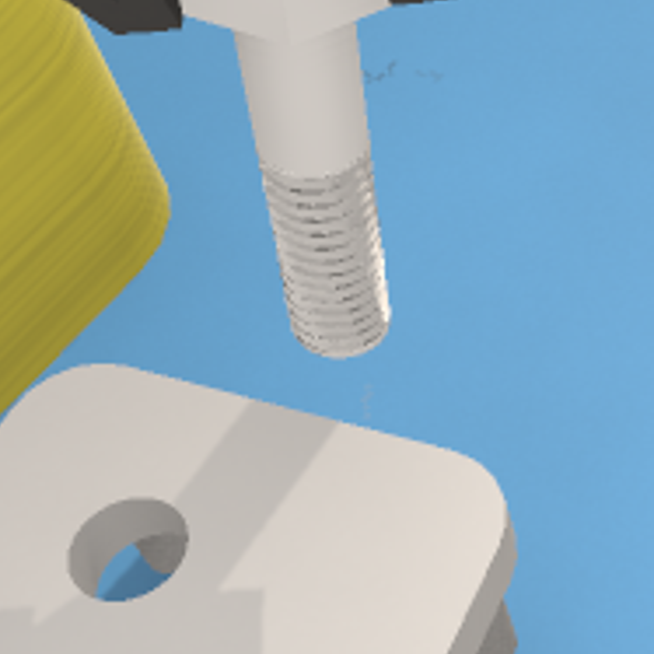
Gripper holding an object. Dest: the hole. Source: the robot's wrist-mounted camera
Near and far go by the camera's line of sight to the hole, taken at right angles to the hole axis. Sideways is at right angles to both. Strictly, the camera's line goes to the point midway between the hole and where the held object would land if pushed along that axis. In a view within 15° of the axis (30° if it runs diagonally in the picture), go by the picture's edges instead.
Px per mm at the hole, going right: 13.7
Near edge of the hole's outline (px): (148, 592)
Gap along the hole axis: 2.2 mm
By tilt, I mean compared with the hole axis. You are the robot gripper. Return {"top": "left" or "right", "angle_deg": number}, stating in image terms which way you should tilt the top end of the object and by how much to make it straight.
{"top": "left", "angle_deg": 9}
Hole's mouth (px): (127, 548)
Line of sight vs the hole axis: 41°
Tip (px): (341, 324)
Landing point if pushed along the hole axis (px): (348, 343)
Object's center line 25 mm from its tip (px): (297, 45)
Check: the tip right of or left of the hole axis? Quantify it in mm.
Right, 22.6 mm
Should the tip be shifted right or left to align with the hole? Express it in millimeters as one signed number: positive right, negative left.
-22.6
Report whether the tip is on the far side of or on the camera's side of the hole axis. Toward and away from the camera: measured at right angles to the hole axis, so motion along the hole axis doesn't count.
Far side
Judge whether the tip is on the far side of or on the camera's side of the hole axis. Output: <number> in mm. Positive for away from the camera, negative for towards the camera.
8.8
